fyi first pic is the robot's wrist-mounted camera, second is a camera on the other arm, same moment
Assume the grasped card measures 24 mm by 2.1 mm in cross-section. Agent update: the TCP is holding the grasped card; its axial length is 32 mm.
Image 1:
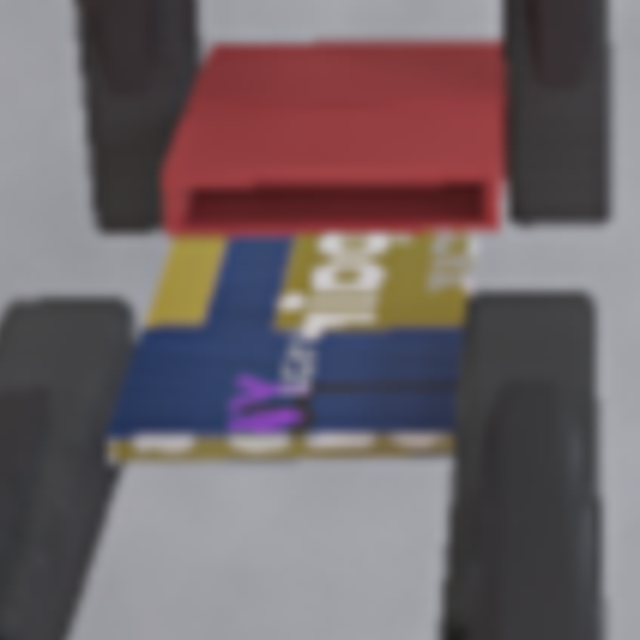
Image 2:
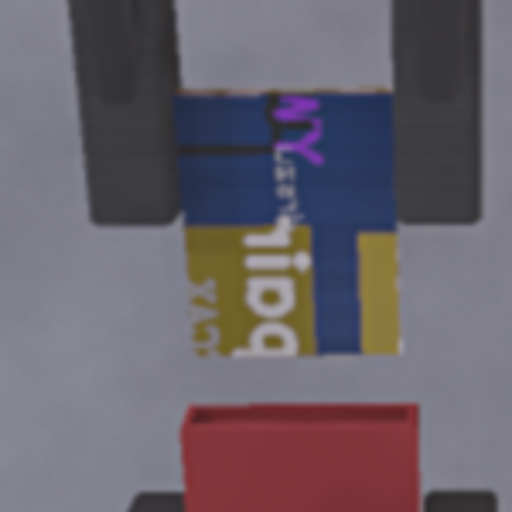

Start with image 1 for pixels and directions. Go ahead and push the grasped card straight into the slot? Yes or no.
Yes. It's lined up and straight, so guide it straight in.
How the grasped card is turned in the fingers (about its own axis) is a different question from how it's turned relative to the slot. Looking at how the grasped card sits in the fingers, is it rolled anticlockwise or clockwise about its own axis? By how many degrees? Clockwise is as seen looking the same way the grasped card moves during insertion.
0.0 degrees
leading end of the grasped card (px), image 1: (323, 246)
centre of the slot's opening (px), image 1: (332, 204)
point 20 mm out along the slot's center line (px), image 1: (309, 313)
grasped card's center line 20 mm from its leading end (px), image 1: (299, 364)
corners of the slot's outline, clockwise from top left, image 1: (178, 186), (484, 182), (485, 222), (180, 226)
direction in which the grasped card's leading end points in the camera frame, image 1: [-0.01, -0.23, 0.97]
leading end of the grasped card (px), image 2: (297, 352)
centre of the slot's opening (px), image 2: (301, 414)
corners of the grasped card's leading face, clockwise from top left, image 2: (196, 349), (400, 347), (400, 356), (193, 357)
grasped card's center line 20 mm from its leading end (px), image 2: (289, 192)
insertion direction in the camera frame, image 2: [0.00, 0.94, 0.35]
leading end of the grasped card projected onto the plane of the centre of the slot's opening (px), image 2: (301, 414)
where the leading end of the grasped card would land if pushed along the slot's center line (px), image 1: (332, 204)
